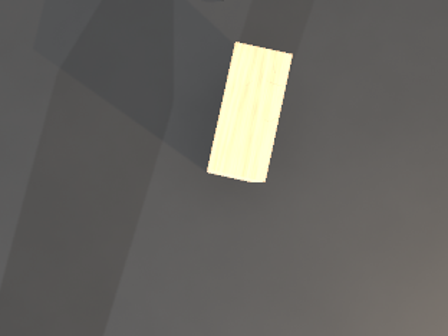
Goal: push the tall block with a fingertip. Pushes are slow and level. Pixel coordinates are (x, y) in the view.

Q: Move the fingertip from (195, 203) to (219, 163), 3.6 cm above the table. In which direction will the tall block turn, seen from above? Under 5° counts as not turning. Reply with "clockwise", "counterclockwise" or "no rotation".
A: no rotation
